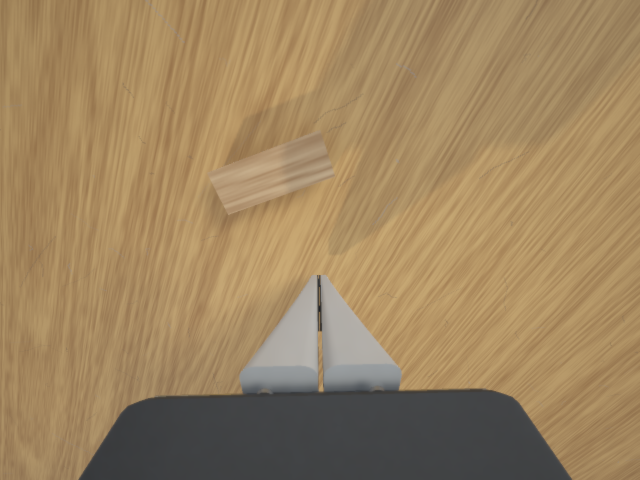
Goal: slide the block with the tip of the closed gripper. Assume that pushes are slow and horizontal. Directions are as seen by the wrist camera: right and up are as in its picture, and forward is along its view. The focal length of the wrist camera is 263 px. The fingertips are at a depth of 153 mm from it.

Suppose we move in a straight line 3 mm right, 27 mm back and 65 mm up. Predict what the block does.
It slides, and turns counterclockwise by about 30° (seen from above).
